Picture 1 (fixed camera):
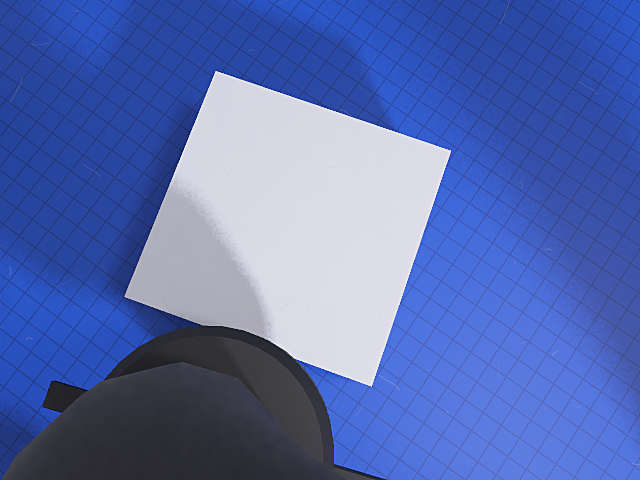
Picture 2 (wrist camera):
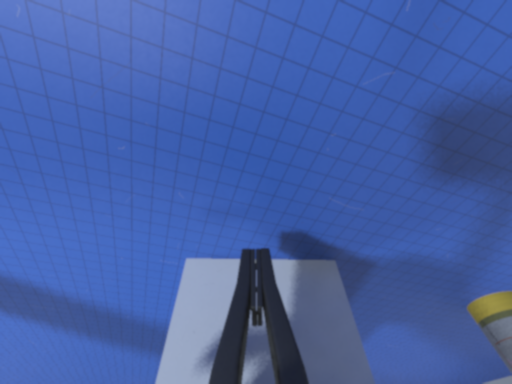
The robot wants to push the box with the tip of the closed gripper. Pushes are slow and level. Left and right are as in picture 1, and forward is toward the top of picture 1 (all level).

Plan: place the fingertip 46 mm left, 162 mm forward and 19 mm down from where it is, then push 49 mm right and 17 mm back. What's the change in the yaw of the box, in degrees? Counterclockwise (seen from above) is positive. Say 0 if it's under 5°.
-16
